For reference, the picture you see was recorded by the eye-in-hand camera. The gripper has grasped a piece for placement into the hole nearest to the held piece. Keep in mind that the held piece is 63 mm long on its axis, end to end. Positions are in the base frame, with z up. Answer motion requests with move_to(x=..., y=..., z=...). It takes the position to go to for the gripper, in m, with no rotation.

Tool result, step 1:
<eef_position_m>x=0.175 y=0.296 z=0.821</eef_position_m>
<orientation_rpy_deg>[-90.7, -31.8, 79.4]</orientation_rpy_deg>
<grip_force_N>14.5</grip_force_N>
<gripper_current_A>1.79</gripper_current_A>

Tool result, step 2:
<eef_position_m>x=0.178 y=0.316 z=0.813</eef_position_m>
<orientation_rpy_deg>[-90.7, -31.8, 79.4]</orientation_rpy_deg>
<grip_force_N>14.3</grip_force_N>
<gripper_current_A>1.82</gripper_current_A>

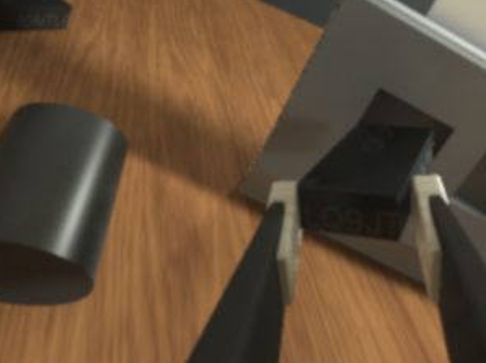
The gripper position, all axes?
x=0.178 y=0.316 z=0.813
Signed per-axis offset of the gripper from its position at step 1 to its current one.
x=0.003 y=0.020 z=-0.008
